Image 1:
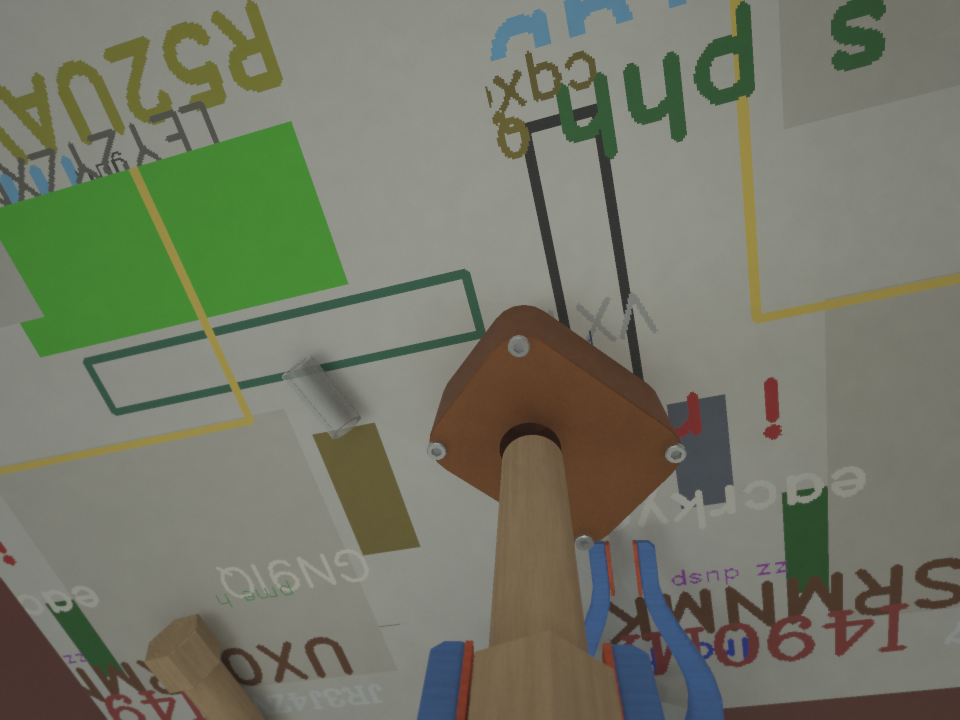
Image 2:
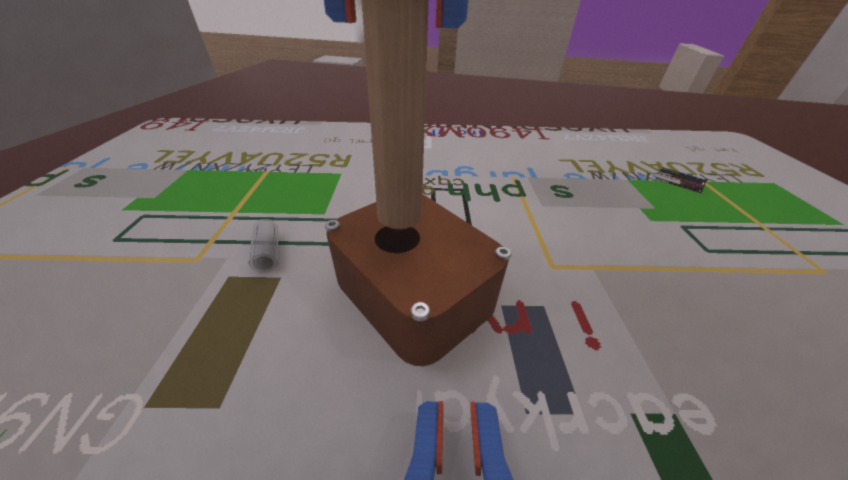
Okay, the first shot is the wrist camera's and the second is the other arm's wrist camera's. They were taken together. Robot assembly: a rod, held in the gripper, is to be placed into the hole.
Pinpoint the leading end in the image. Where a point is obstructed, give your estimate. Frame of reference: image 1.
(532, 458)
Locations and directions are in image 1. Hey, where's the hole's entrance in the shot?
(530, 449)
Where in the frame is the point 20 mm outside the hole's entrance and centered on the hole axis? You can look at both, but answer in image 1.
(530, 486)
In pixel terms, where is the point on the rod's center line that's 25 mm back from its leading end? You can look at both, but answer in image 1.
(533, 507)
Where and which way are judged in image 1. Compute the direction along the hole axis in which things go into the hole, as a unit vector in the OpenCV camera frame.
[0.07, -0.39, 0.92]
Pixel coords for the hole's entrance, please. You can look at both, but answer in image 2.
(397, 237)
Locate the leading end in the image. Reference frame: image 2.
(399, 219)
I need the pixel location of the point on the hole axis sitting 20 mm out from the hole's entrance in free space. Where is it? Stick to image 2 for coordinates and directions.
(395, 199)
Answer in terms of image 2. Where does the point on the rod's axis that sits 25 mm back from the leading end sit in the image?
(398, 165)
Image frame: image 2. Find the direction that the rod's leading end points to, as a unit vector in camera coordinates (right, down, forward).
[-0.03, 0.78, 0.62]
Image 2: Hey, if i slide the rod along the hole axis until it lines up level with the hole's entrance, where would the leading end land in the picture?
(400, 234)
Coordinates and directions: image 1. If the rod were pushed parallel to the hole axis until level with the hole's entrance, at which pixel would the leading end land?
(532, 443)
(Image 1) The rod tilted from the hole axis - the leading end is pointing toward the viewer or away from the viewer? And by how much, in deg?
2.4° away
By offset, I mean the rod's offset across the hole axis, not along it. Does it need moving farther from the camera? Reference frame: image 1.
Yes.
